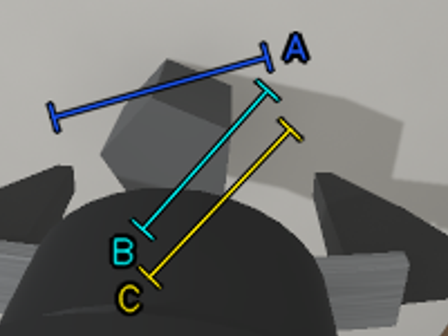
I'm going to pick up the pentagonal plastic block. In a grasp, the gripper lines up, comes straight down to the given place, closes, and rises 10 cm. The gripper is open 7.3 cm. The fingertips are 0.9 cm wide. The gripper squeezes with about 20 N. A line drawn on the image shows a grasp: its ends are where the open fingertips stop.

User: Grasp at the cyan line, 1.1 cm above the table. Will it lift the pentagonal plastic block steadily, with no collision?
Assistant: No
